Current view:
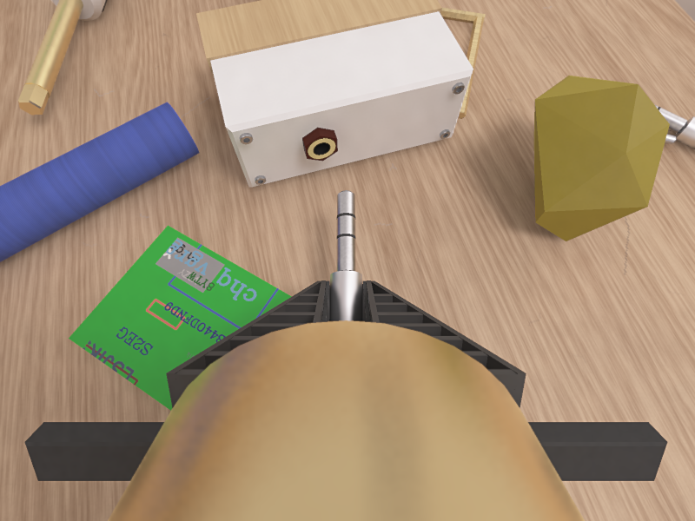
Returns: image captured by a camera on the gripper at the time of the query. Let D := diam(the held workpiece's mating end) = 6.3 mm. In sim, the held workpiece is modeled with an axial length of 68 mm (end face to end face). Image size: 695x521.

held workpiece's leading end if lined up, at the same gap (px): (340, 202)
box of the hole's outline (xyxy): [312, 142, 330, 155]
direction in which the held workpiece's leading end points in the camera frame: [0.00, -0.94, 0.33]
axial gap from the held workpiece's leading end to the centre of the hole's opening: 25.0 mm
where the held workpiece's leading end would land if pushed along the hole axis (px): (326, 139)
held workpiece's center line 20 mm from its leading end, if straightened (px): (363, 242)

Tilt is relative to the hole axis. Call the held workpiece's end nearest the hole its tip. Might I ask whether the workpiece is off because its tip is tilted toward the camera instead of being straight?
Yes

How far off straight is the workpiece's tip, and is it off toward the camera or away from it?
3°, toward the camera
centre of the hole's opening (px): (321, 148)

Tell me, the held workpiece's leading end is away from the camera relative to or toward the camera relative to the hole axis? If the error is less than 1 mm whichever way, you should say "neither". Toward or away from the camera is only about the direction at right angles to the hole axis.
toward
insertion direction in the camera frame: [-0.29, -0.87, 0.40]
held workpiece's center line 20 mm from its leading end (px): (346, 246)
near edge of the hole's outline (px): (319, 143)
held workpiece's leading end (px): (346, 193)

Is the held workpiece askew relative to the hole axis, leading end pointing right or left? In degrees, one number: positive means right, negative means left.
+17

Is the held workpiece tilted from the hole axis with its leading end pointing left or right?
right
